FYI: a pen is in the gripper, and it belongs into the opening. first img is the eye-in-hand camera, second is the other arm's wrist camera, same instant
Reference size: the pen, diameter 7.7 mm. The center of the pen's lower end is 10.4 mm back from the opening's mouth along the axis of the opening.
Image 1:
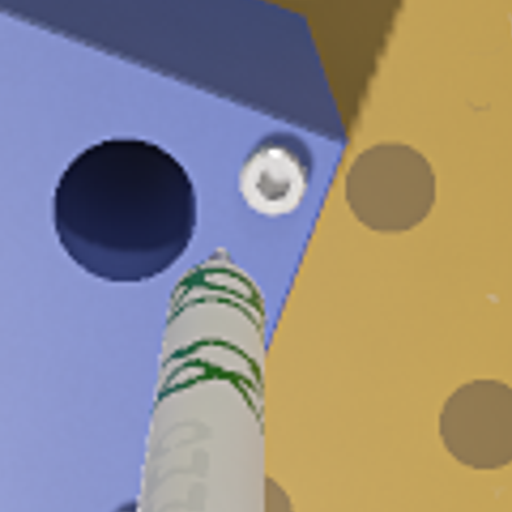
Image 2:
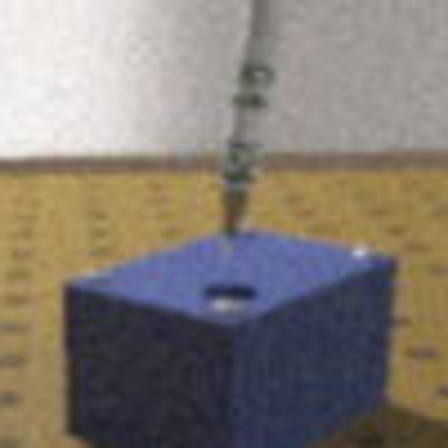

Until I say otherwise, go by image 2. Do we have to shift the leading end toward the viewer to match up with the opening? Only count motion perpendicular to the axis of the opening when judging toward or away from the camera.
No

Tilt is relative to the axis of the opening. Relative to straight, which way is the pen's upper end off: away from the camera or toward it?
Its upper end is off away from the camera.

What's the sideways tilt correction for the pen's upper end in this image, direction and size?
Left, 7°

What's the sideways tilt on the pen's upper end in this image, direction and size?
Right, 7°
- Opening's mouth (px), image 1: (125, 210)
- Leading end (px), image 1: (221, 251)
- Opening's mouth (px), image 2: (230, 292)
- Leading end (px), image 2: (225, 256)
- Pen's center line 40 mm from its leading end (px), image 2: (257, 62)
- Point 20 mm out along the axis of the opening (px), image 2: (233, 203)
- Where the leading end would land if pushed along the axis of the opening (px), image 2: (223, 303)
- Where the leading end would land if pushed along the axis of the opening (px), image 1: (214, 202)

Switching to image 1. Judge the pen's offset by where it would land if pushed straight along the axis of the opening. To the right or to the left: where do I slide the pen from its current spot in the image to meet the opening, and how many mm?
To the left, 8.3 mm

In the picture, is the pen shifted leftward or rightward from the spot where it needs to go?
It's shifted rightward.
